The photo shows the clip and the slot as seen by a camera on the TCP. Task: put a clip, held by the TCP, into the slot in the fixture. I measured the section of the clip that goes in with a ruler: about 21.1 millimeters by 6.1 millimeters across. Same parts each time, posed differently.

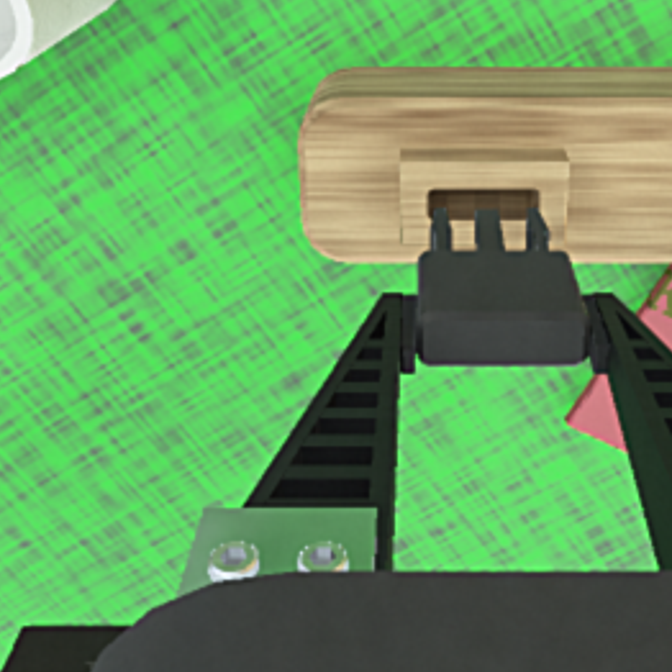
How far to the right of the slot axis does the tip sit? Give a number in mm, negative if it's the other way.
0.0
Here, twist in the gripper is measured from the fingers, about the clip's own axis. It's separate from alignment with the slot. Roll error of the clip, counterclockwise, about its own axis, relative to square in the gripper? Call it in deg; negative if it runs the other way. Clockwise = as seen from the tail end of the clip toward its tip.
0.0
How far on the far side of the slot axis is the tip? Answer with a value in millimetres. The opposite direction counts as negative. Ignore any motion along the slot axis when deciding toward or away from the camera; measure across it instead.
0.0
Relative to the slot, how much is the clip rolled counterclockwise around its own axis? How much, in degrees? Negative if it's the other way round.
0.0
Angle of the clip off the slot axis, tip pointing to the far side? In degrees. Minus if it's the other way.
0.0
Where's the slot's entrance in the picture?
(483, 204)
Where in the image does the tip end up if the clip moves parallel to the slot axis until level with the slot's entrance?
(483, 204)
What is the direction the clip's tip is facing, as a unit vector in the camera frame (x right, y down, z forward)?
[0.00, -0.34, 0.94]

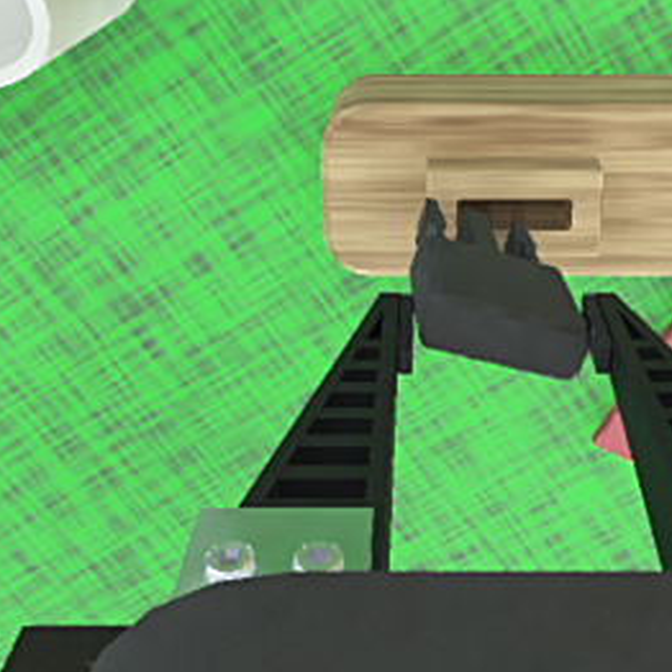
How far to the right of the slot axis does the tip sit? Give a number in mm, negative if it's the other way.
-8.2
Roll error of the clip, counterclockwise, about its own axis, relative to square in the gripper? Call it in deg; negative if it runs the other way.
-17.8
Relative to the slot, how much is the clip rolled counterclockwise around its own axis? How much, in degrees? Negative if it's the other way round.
-17.8
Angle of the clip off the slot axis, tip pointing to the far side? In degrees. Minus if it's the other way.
-1.1
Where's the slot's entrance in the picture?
(514, 214)
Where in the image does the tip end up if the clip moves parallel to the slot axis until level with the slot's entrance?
(470, 221)
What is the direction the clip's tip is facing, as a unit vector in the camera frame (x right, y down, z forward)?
[-0.08, -0.33, 0.94]

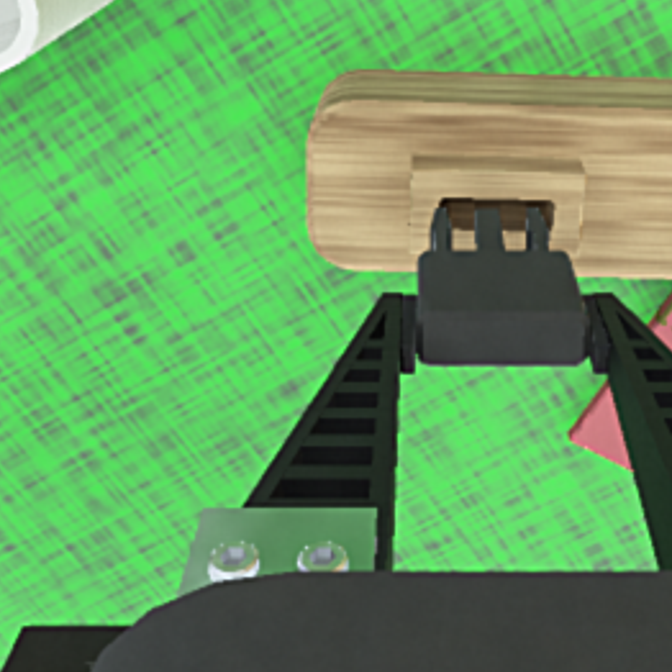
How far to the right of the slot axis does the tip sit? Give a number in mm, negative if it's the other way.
-2.1
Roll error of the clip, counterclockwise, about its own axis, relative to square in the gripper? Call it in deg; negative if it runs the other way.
0.0
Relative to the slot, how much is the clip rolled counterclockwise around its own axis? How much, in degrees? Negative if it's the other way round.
+1.7
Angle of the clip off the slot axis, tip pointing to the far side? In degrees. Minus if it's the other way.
0.0
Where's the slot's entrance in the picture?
(496, 215)
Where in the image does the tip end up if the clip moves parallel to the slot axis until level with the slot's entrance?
(485, 216)
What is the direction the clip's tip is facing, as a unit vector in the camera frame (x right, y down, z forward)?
[0.00, -0.34, 0.94]

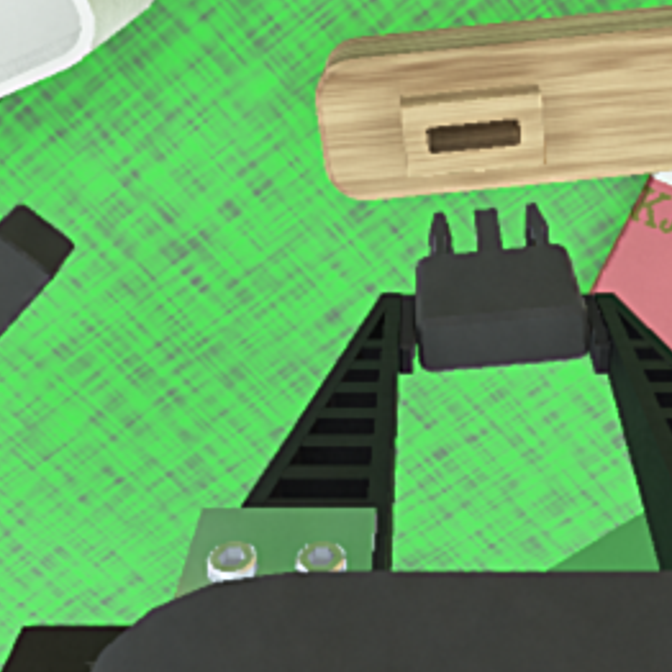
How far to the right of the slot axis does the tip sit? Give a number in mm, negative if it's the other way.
0.0
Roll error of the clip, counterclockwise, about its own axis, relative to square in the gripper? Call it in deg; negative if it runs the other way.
+5.9
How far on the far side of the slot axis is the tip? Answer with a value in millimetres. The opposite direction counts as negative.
+0.2
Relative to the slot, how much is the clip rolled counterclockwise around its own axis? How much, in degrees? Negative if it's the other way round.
0.0
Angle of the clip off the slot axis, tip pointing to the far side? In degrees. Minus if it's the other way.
0.0
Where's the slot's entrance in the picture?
(473, 136)
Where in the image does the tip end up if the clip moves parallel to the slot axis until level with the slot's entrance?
(473, 137)
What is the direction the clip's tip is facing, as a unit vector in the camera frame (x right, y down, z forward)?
[0.00, -0.34, 0.94]

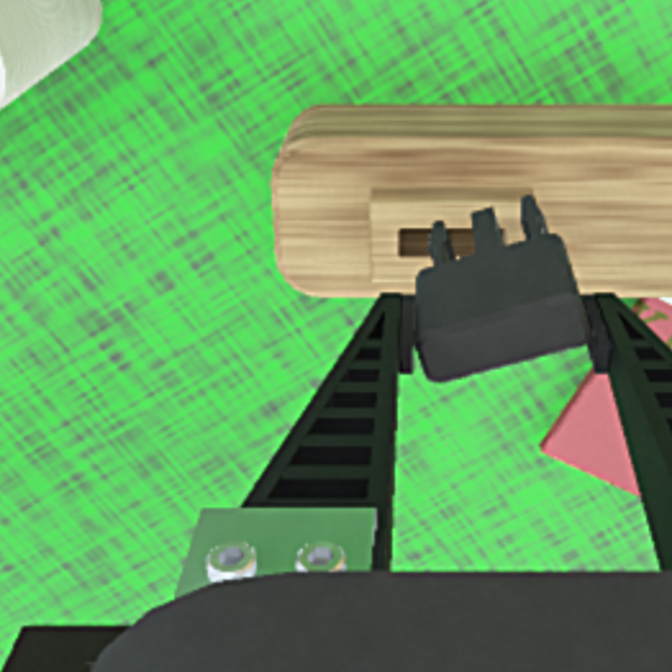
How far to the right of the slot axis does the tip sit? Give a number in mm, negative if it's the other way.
+6.7
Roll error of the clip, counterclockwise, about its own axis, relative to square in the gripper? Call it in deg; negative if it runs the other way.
+17.4
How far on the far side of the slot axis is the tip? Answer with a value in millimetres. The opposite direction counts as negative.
-7.8
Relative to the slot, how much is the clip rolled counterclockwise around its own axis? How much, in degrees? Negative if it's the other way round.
+17.4
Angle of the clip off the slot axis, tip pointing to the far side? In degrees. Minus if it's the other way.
0.0
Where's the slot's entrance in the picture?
(452, 243)
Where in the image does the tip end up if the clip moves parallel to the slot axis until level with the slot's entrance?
(483, 203)
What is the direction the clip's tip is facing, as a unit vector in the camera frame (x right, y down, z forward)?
[0.00, -0.34, 0.94]

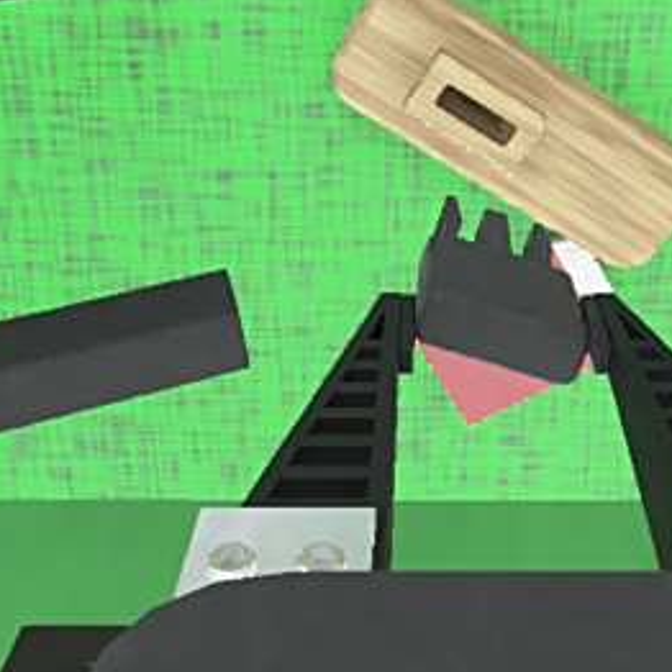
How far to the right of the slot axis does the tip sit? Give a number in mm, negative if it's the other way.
-2.1
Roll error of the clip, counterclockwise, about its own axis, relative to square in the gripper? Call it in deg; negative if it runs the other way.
-18.6
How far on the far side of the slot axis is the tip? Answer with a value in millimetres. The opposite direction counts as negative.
+0.7
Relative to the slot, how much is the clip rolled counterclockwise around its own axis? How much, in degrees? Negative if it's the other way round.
+14.5
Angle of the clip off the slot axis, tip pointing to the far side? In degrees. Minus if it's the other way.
-0.5
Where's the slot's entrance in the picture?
(476, 115)
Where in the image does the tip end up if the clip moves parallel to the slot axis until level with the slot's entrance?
(468, 120)
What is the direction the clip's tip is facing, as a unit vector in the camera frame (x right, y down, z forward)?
[0.02, -0.34, 0.94]

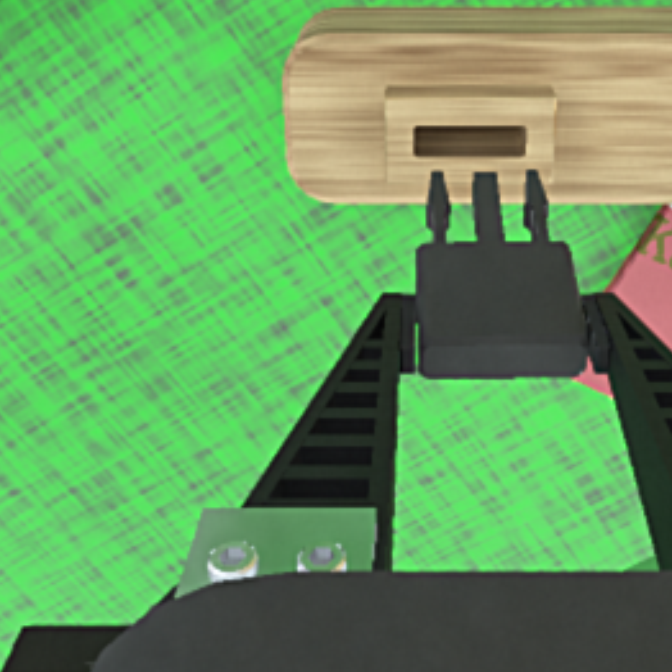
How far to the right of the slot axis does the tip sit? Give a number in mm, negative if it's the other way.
+1.6
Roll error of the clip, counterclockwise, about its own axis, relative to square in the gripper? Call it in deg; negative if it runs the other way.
-0.1
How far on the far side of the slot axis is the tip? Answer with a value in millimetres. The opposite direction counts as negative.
+3.8
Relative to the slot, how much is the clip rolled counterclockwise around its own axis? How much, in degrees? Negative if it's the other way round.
0.0
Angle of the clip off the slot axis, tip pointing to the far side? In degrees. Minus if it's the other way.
-14.7
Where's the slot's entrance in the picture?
(469, 141)
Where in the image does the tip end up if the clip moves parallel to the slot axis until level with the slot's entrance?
(480, 158)
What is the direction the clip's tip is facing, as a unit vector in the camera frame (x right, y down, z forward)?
[-0.02, -0.59, 0.81]

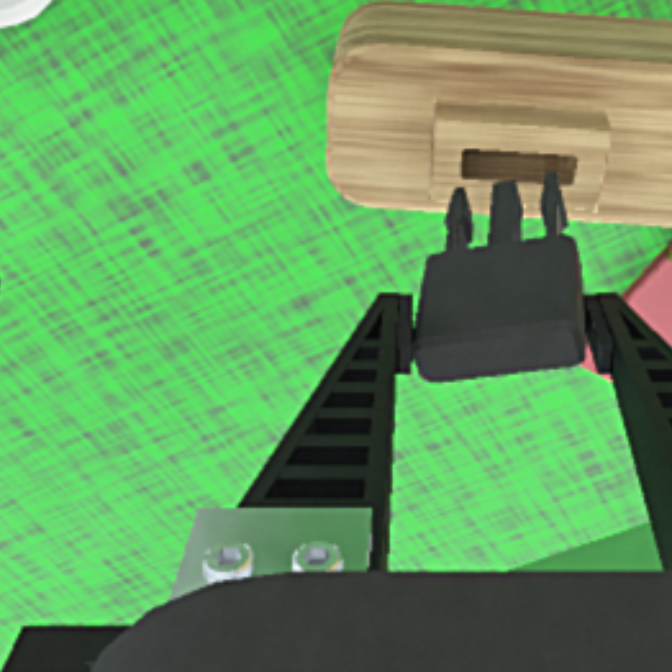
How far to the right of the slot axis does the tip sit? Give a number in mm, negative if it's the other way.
-2.5
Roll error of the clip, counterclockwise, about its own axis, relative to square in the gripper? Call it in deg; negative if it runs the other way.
+15.3
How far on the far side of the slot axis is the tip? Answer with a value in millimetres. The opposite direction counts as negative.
+1.4
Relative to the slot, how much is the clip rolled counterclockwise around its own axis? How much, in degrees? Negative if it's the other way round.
+19.1
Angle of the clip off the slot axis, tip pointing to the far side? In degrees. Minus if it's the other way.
-1.6
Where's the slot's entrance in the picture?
(518, 167)
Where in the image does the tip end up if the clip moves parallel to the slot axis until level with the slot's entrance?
(505, 175)
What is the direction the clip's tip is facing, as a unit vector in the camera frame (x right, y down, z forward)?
[0.11, -0.53, 0.84]
